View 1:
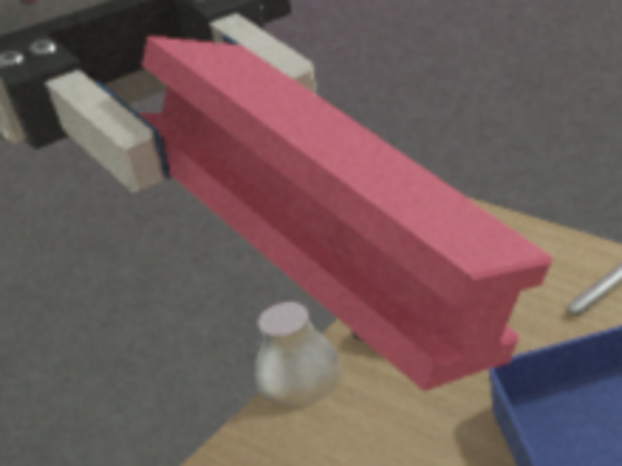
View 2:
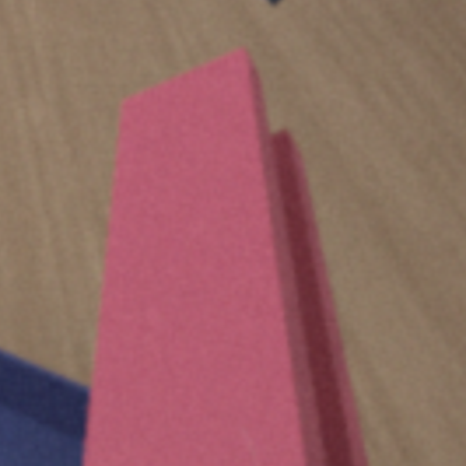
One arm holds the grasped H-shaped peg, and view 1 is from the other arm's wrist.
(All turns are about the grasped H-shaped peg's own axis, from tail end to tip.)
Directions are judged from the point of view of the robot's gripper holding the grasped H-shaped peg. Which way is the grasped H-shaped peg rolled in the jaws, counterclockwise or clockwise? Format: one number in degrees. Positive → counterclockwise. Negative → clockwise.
+25

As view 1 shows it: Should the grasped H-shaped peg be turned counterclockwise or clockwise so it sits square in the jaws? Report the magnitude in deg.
25 degrees counterclockwise

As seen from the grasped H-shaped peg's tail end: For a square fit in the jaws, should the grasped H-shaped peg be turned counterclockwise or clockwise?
Clockwise

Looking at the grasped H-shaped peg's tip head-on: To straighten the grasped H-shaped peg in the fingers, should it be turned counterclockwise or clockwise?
Counterclockwise
